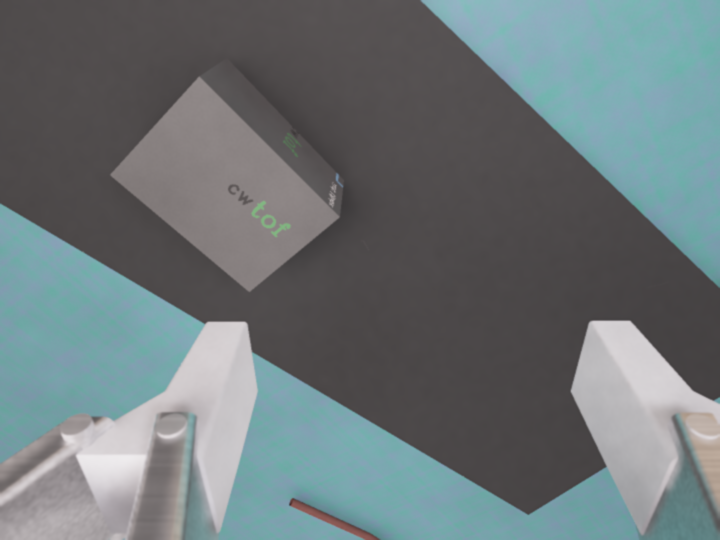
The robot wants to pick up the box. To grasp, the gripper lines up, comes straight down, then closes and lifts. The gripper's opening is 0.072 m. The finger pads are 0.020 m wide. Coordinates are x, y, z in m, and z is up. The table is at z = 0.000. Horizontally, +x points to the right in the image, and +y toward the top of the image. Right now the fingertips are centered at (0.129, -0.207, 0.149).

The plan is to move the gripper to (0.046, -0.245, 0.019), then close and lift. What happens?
A finger hits the box on the way in.

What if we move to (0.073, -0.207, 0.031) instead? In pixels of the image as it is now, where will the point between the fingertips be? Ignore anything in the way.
(259, 171)

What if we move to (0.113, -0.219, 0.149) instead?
(343, 397)

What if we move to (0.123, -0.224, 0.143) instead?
(385, 394)

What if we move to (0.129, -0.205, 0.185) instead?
(433, 494)

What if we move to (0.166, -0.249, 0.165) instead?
(567, 539)

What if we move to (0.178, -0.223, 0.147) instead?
(614, 403)

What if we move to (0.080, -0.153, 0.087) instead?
(227, 51)

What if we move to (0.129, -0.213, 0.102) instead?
(401, 271)
